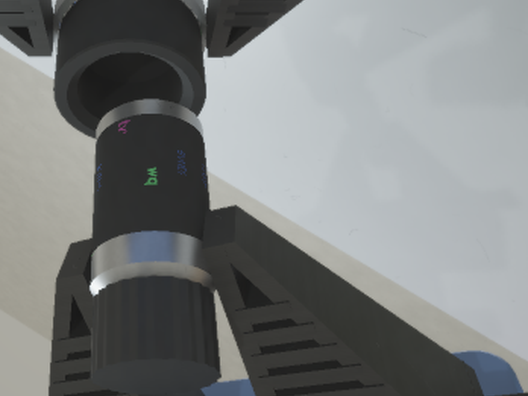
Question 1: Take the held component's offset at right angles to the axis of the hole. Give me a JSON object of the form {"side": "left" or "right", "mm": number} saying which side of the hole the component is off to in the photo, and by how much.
{"side": "right", "mm": 3.7}

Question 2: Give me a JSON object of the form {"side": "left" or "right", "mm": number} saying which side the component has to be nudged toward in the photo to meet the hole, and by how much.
{"side": "left", "mm": 3.7}

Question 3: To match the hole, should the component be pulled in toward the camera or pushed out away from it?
Pushed out

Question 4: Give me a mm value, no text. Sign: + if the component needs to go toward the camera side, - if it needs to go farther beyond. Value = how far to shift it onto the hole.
-3.6
